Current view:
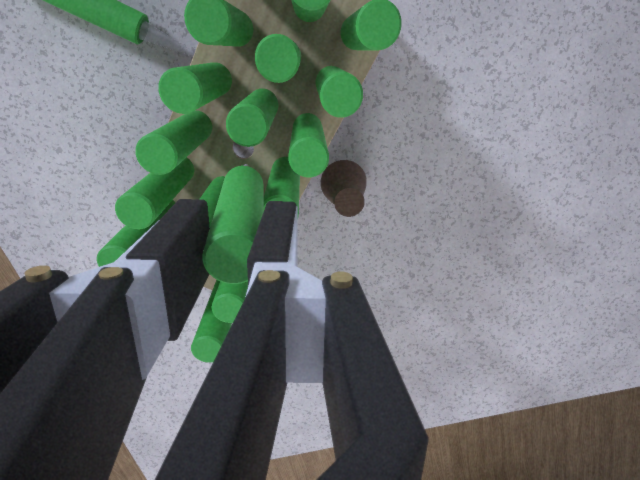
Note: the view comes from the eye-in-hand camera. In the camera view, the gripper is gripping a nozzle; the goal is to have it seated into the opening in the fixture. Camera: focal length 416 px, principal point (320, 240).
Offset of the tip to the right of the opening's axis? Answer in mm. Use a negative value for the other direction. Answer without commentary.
6.6

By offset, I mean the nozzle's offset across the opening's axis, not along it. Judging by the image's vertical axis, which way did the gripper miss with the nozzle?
Down

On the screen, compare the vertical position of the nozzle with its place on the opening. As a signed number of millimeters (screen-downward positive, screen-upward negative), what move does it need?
-1.4 mm

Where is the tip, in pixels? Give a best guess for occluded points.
(246, 165)

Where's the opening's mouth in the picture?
(242, 148)

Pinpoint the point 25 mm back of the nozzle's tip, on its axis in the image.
(244, 178)

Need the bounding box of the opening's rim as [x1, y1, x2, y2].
[232, 137, 253, 159]

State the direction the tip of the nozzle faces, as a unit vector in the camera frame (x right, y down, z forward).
[-0.12, -0.41, 0.90]

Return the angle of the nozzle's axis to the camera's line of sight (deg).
14.5

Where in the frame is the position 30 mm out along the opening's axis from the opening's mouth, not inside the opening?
(235, 160)

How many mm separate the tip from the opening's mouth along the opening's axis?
Unclear from nearly end-on: probably 17 to 45 mm. A look from the side would settle it.

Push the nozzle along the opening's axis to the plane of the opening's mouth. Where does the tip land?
(253, 150)

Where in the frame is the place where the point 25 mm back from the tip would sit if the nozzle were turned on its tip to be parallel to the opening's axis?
(239, 178)

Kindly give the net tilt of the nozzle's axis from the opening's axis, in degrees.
5.2
